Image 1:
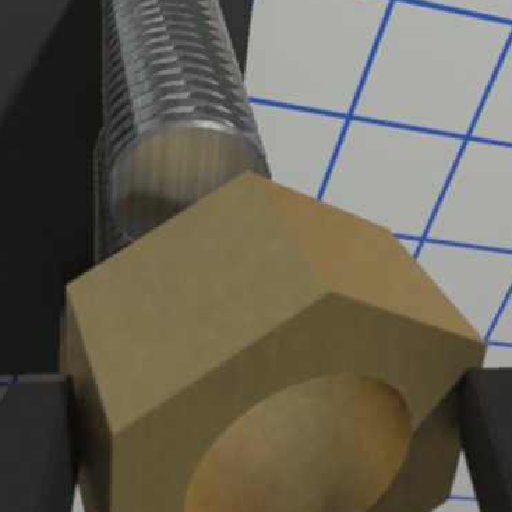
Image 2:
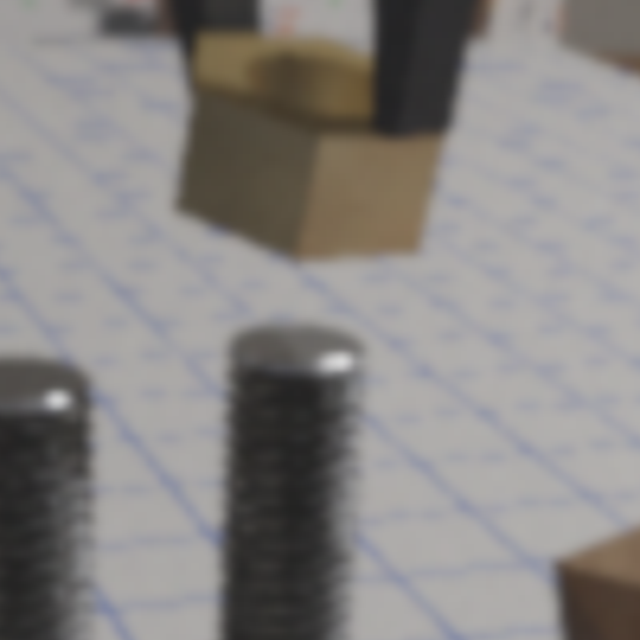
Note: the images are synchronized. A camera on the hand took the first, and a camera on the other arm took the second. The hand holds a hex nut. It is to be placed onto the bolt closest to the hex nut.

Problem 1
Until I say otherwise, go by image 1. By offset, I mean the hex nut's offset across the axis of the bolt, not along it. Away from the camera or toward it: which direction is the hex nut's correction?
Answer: Toward the camera.
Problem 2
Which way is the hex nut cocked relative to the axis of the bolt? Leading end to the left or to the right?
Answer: left
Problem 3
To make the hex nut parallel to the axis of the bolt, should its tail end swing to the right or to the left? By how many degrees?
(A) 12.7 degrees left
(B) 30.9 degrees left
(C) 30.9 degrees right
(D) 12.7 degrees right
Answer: A
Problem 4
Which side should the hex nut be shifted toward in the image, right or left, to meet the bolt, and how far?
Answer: Left, 2.0 mm
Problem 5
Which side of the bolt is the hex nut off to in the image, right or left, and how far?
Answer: Right, 2.0 mm
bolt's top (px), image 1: (190, 194)
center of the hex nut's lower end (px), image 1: (230, 330)
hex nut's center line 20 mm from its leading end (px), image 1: (301, 468)
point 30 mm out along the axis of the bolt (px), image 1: (216, 354)
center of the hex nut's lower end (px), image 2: (297, 204)
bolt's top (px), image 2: (297, 341)
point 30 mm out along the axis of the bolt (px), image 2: (305, 160)
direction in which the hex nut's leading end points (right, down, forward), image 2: [-0.20, 0.84, 0.50]
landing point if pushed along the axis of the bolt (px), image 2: (291, 348)
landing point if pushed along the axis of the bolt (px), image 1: (207, 209)
